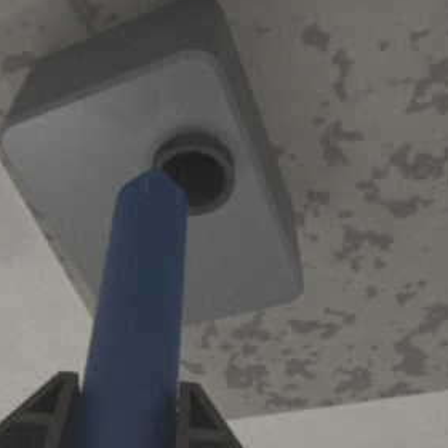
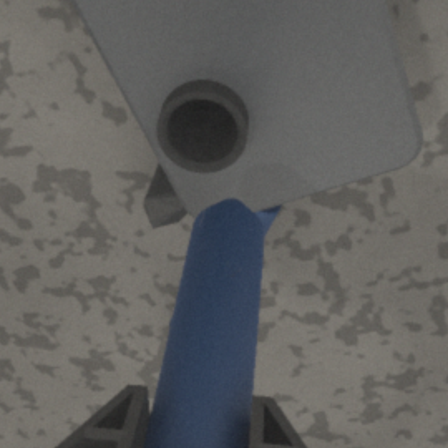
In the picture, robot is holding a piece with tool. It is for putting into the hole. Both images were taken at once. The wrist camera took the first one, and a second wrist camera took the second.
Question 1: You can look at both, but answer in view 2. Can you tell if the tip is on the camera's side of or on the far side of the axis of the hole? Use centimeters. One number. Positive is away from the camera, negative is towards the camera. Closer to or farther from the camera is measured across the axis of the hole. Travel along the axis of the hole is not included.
1.03

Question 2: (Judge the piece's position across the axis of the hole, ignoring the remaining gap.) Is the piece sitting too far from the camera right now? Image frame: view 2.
Yes

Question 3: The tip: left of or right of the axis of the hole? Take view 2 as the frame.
right

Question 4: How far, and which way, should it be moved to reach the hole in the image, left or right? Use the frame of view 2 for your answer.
11.1 mm left

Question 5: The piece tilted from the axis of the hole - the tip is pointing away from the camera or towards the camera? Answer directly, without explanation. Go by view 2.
away

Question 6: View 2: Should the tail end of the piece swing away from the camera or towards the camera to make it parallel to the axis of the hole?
away

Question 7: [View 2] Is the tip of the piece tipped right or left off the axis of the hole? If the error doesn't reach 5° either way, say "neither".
neither

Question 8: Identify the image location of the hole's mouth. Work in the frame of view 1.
[191, 181]

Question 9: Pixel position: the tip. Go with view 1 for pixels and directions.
[154, 180]

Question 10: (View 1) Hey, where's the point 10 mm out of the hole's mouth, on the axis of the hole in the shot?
[190, 201]

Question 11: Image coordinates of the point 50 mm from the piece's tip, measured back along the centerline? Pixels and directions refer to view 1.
[137, 322]

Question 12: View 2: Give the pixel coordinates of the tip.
[231, 209]

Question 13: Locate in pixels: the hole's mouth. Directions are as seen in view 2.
[201, 134]

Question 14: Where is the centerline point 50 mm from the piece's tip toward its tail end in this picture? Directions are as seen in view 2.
[211, 345]

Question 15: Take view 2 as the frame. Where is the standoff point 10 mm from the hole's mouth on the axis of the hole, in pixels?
[197, 153]

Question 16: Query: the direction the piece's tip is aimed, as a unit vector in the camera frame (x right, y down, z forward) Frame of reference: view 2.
[0.14, -0.61, 0.78]

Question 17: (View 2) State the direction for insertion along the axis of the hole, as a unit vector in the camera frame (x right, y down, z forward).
[0.13, -0.64, 0.76]

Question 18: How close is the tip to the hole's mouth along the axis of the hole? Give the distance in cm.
1.77 cm

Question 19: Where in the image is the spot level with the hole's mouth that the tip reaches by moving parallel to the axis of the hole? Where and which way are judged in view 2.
[236, 173]

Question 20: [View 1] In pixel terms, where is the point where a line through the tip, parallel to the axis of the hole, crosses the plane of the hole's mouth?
[159, 145]

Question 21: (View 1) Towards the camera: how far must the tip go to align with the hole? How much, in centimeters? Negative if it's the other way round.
-1.12

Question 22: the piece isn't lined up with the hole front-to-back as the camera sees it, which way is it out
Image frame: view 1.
forward, toward the camera
